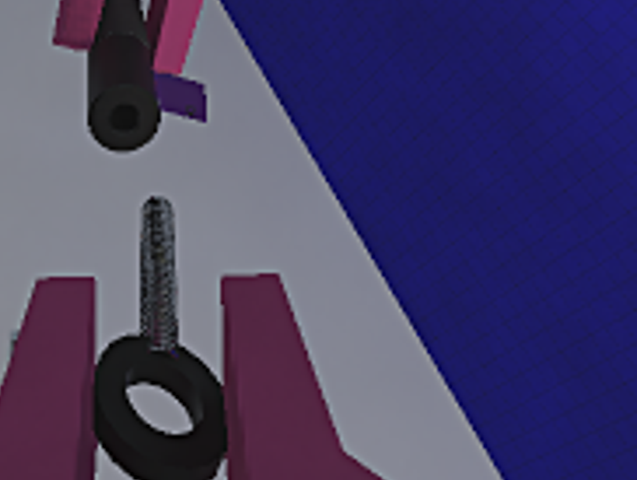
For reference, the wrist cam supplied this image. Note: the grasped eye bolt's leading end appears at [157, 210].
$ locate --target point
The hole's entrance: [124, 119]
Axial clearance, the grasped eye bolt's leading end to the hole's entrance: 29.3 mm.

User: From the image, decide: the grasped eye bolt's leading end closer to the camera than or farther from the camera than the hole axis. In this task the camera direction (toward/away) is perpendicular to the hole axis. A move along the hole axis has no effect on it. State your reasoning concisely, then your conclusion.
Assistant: Leading end at [157, 210], hole at [124, 119]
Gap along the axis ≈ 29.3 mm
Pushed straight in, it lands at [142, 104]
Its miss has a component of 12.3 px closer to the camera
Scale that way ≈ 4.81 px/mm
Offset = 12.3 / 4.81 = 2.6 mm
So: Closer

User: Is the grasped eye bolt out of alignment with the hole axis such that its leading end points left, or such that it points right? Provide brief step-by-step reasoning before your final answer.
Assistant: Leading end at [157, 210]
30 mm back along its center line: [159, 372]
If it were straight, that would be at [181, 390]
The difference has a component of 20.7 px left
At about 8.64 px/mm, that's 20.7 / 8.64 = 2.4 mm
Its tail end leans asin(2.4 / 30) = 5° that way, so its leading end points right
So: Right

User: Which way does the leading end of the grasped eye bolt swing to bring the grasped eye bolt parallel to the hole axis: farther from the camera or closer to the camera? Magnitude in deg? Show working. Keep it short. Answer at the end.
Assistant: If it were straight, the grasped eye bolt would be seen about 38° from end-on
It's seen about 33° from end-on
Its tail end leans 38 - 33 = 5° closer to the camera, so its leading end points farther from the camera
So: Closer, 5°

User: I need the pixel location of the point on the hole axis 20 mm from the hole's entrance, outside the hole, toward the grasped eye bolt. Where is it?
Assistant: [130, 189]
